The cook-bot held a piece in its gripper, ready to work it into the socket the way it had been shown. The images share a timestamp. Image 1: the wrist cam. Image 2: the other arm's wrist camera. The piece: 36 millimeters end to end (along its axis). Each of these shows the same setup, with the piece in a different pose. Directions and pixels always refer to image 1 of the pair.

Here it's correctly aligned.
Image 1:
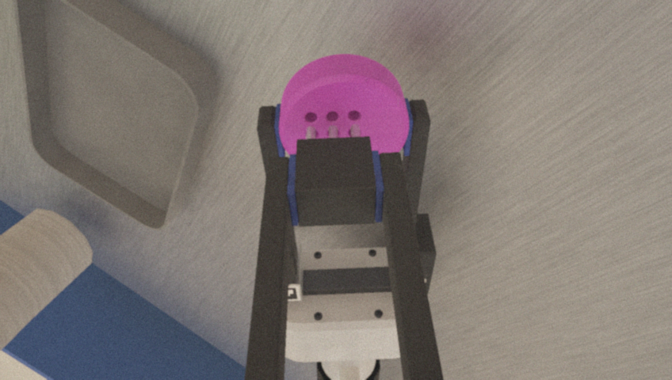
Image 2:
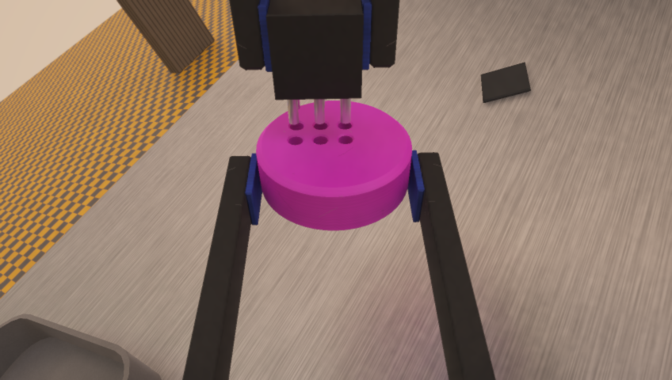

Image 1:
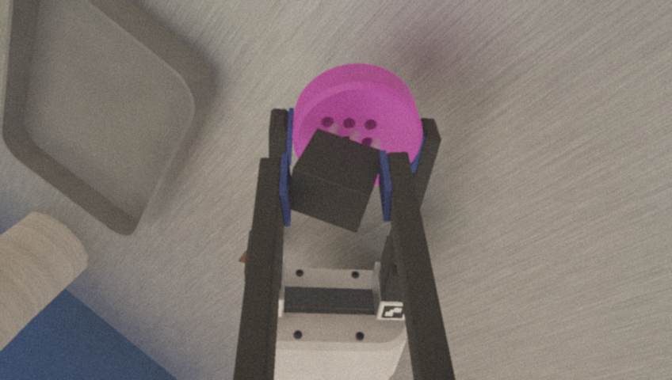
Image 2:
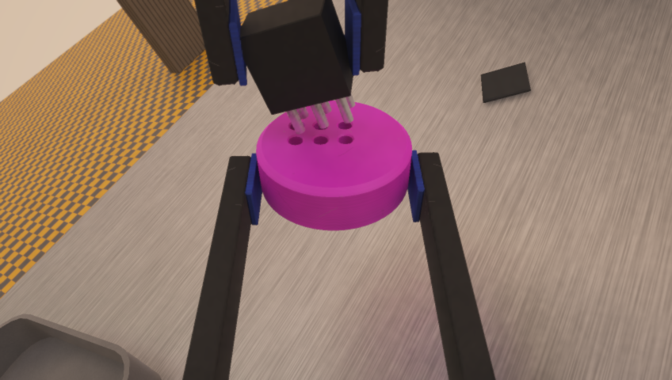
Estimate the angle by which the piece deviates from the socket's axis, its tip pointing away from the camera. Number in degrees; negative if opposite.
5
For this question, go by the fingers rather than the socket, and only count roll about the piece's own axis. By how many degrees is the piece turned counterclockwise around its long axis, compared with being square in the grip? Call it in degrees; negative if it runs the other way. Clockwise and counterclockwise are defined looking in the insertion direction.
-14
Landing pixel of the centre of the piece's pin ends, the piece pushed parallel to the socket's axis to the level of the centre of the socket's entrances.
(352, 134)
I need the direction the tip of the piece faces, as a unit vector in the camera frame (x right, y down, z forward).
[0.27, -0.59, 0.76]
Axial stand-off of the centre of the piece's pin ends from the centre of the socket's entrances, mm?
5.7 mm
